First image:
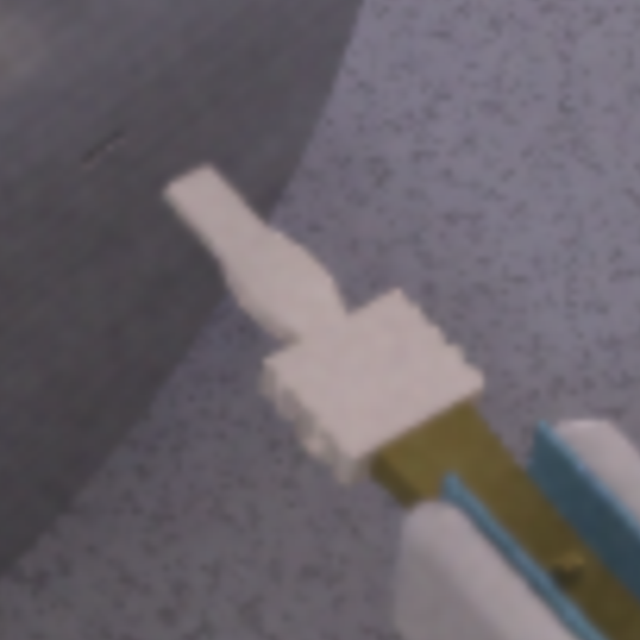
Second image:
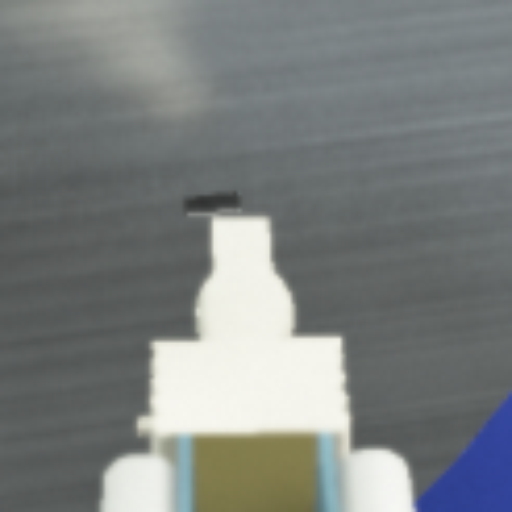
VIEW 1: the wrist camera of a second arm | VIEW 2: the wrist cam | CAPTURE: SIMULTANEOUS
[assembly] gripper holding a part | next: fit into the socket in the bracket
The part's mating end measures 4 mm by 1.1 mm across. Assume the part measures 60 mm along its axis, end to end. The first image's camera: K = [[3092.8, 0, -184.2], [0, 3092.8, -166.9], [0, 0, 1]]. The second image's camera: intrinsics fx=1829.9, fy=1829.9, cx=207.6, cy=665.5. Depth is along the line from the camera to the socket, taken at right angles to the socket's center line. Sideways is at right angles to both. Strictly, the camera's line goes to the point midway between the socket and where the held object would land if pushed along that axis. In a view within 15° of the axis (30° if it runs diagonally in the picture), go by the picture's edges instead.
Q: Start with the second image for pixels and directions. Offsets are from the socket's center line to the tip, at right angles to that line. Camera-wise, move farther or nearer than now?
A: Farther

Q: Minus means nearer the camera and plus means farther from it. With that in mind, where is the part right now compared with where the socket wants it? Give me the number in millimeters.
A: -2.7 mm

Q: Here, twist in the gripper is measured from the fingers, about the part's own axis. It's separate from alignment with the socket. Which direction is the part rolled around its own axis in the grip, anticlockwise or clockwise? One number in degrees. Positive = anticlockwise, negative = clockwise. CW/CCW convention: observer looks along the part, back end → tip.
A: 0

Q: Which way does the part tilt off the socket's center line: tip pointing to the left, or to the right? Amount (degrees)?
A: right, 11°

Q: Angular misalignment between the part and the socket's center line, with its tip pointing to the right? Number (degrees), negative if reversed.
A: 11

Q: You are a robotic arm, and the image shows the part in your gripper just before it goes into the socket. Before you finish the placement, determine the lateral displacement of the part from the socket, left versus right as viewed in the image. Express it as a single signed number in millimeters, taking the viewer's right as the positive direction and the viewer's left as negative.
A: +1.2 mm

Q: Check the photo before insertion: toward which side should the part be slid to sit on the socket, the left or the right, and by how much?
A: The left, 1.2 mm

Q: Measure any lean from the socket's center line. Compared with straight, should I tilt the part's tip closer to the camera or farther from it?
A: Closer to the camera.

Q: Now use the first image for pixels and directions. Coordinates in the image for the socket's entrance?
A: [102, 147]

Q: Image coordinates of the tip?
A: [186, 181]

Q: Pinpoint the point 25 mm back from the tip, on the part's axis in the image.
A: [398, 414]

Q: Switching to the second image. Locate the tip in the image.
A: [240, 225]

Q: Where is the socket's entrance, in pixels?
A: [213, 204]

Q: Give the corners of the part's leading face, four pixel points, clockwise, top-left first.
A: [212, 218], [268, 217], [268, 231], [212, 232]

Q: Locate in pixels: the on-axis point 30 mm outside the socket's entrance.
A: [312, 435]

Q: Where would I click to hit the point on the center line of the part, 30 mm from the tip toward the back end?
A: [253, 483]

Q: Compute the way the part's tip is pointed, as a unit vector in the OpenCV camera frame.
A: [-0.01, -0.70, 0.72]

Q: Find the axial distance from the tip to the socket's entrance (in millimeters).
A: 8.3 mm

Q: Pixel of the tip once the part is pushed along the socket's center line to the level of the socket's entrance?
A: [215, 169]

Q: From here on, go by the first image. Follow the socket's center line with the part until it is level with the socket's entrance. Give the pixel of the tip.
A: [106, 121]
